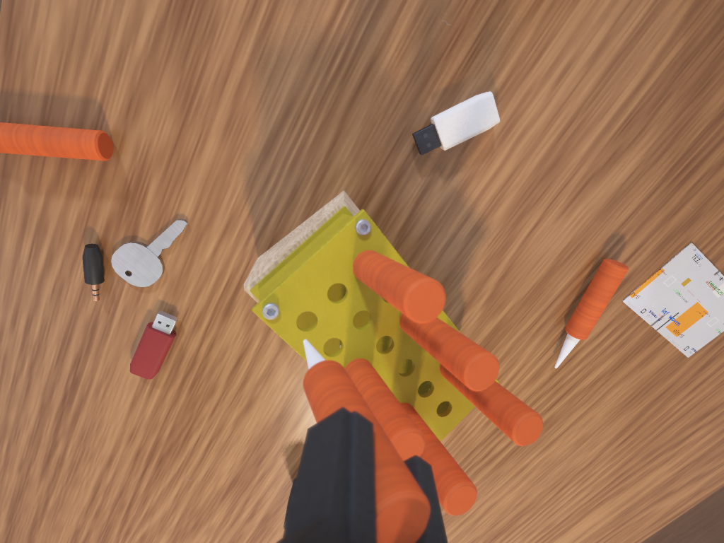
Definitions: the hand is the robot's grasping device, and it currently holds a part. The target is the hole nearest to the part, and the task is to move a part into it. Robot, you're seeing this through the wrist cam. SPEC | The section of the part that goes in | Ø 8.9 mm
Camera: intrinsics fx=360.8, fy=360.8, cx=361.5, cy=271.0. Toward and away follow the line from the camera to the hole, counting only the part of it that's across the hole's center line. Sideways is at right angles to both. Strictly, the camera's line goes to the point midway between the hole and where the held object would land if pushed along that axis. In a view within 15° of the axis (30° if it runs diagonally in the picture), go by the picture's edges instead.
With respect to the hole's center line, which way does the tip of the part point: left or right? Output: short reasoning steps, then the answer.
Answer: Tip at [305, 341]
50 mm back along its center line: [342, 414]
If it were straight, that would be at [335, 412]
The difference has a component of 5.2 px right
At about 3.65 px/mm, that's 5.2 / 3.65 = 1.4 mm
Its tail end leans asin(1.4 / 50) = 2° that way, so its tip points left
So: left

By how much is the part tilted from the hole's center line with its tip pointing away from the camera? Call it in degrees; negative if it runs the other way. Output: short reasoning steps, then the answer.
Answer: If it were straight, the part would be seen about 25° from end-on
It's seen about 27° from end-on
Its tail end leans 27 - 25 = 2° away from the camera, so its tip points towards the camera
So: -2

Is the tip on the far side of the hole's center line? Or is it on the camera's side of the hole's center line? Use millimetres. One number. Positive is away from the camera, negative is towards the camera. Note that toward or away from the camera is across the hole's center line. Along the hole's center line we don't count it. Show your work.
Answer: Tip at [305, 341], hole at [307, 321]
Gap along the axis ≈ 14.3 mm
Pushed straight in, it lands at [300, 328]
Its miss has a component of 3.5 px away from the camera
Scale that way ≈ 2.07 px/mm
Offset = 3.5 / 2.07 = 1.7 mm
So: +1.7

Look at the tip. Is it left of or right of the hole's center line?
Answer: left

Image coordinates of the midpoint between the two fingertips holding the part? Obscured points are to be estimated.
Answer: [373, 451]

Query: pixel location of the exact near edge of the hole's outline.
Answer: [302, 312]

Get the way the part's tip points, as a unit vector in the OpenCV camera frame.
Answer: [-0.35, -0.24, 0.91]

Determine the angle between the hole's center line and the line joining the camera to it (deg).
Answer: 23°

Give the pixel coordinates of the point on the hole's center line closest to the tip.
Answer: [313, 333]
